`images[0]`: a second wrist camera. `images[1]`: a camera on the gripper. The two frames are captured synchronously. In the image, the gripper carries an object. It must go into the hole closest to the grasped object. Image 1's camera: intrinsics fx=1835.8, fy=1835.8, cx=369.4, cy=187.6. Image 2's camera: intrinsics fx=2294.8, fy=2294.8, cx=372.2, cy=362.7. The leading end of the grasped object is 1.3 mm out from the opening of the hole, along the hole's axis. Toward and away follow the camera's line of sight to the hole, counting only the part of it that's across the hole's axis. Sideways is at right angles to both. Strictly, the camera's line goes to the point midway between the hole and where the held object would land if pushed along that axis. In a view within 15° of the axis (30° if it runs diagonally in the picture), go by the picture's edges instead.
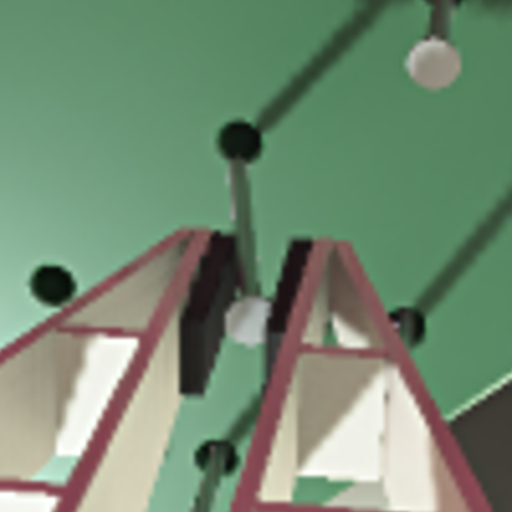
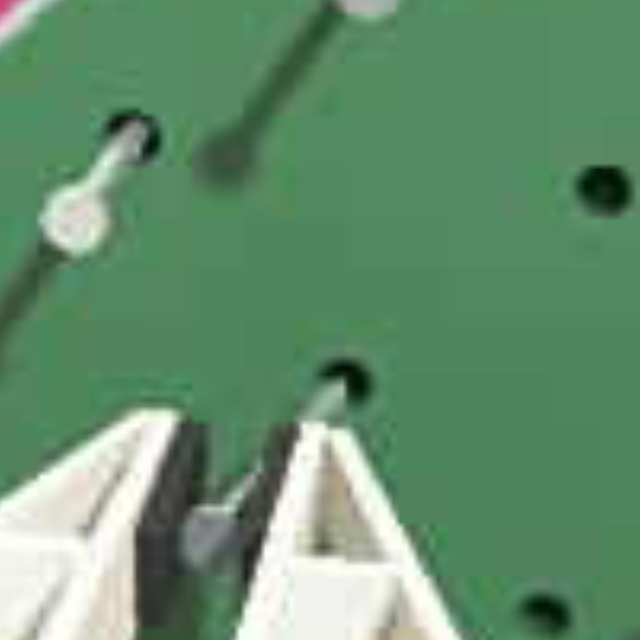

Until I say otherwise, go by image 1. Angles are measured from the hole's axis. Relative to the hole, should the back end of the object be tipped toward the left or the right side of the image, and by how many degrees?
Toward the left side, 10 degrees
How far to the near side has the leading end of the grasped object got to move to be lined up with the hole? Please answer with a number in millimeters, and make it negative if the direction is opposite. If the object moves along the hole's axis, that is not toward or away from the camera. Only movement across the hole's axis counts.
1.2
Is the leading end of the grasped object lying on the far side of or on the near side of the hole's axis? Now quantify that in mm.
1.2 mm to the far side
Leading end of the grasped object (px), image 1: [237, 156]
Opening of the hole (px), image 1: [240, 142]
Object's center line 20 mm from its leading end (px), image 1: [243, 234]
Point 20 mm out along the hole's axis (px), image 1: [212, 213]
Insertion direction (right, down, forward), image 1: [0.08, -0.39, 0.92]
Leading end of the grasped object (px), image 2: [344, 380]
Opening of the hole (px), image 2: [343, 387]
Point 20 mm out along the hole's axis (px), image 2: [322, 471]
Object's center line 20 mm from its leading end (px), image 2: [281, 456]
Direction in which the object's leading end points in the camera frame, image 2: [0.25, -0.30, 0.92]
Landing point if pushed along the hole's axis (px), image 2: [345, 375]
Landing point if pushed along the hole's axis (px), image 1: [238, 151]
